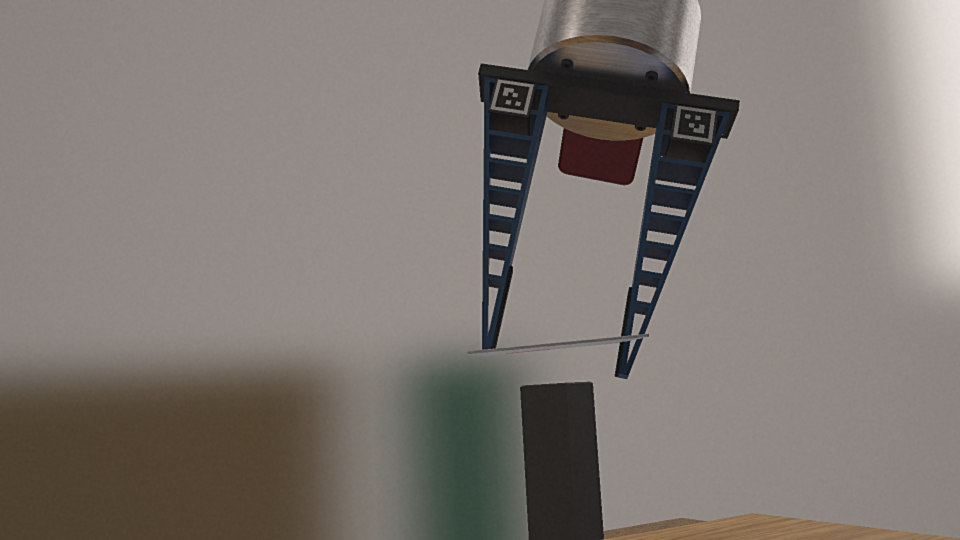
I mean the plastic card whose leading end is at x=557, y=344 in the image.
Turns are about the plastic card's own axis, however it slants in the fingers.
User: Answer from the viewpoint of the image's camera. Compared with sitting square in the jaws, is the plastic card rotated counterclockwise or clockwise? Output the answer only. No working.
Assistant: Counterclockwise
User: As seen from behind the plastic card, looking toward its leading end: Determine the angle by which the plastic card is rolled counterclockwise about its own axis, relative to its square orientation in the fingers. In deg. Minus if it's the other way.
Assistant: -16.4
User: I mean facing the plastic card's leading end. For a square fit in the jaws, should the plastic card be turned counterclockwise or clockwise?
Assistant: Clockwise
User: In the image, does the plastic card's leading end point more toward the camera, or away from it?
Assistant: Toward
